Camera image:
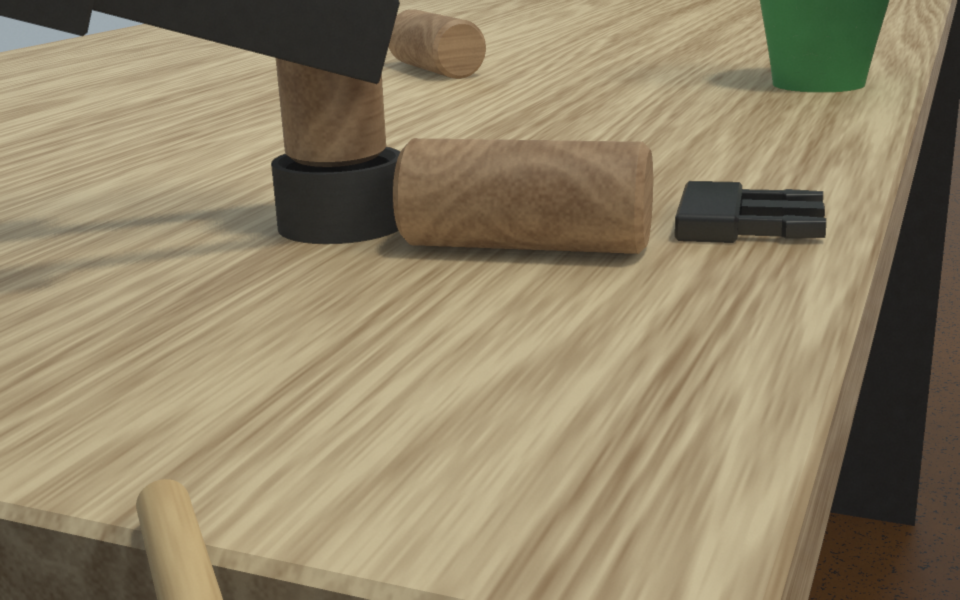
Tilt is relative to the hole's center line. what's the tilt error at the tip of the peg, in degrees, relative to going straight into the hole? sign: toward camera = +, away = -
-3°

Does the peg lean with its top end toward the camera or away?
toward
